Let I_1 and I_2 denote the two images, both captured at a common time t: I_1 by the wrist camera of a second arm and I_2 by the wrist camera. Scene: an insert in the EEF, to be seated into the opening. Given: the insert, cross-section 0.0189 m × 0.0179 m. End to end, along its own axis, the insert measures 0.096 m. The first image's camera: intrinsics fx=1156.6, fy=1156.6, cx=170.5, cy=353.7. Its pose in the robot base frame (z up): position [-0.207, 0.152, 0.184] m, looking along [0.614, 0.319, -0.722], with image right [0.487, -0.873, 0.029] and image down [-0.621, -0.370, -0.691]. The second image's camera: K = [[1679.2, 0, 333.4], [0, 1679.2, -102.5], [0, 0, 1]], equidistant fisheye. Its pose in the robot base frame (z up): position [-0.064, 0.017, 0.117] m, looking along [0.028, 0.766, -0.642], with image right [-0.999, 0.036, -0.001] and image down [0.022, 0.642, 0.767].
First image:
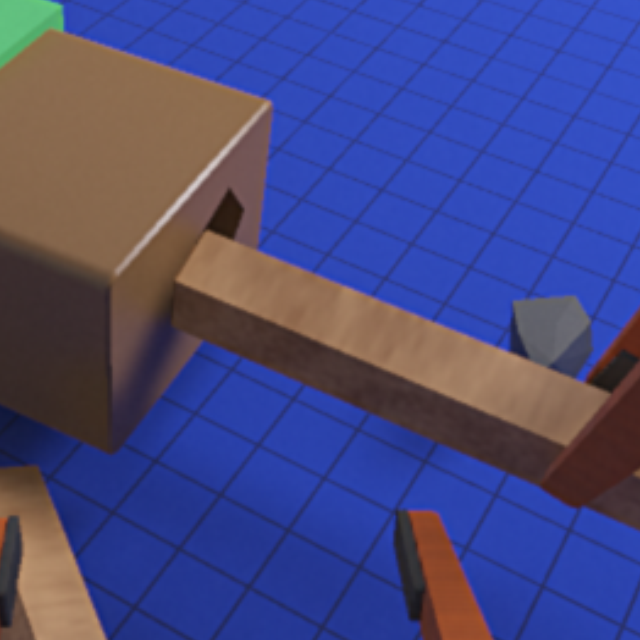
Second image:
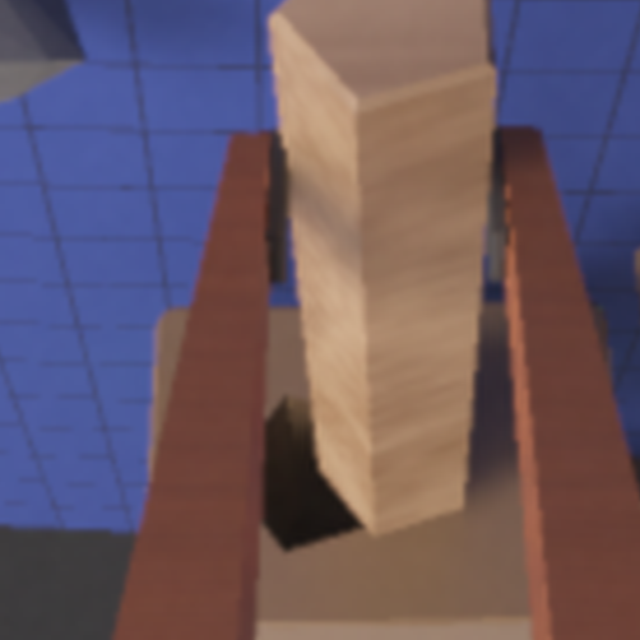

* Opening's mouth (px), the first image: (217, 242)
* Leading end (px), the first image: (191, 277)
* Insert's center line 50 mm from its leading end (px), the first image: (447, 384)
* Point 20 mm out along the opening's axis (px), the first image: (313, 279)
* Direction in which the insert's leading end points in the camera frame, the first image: [-0.87, -0.39, 0.30]
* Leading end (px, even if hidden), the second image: (398, 468)
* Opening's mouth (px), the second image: (313, 472)
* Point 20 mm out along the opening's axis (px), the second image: (305, 413)
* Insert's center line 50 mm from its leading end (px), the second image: (396, 285)
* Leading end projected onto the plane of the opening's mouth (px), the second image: (398, 469)
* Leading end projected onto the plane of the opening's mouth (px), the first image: (189, 276)
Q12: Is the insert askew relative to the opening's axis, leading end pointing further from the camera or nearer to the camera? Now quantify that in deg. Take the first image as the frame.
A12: Nearer, 1°
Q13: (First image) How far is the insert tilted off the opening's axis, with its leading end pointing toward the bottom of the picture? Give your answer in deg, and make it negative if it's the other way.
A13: -1
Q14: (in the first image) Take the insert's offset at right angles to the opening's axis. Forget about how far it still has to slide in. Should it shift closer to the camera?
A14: No
